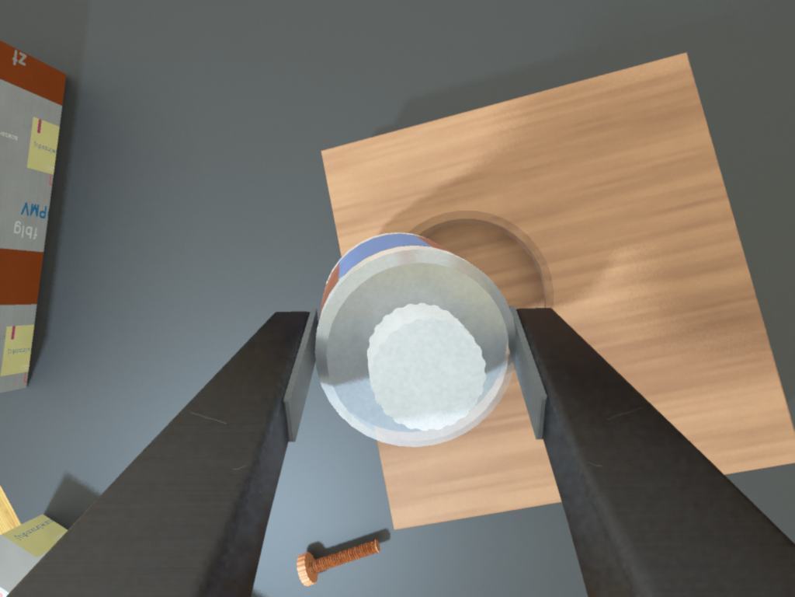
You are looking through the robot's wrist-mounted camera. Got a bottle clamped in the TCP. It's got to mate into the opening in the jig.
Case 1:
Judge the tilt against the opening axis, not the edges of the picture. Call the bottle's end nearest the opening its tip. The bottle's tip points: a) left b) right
a
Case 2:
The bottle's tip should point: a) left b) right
b
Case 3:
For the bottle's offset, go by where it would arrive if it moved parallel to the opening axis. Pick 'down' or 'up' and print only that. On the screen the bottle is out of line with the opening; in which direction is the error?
down
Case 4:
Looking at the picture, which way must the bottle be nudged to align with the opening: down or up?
Up
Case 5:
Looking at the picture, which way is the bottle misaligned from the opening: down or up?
Down
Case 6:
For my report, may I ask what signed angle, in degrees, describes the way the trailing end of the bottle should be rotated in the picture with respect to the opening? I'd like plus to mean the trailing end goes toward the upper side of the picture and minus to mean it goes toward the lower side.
+16°
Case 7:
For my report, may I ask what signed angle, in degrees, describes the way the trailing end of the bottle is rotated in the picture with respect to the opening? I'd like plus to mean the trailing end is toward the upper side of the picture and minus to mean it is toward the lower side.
-16°
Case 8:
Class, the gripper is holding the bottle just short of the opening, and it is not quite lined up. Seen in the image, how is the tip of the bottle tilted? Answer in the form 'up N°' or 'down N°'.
up 16°
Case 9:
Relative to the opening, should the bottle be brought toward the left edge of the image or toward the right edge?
It should be brought toward the right edge.
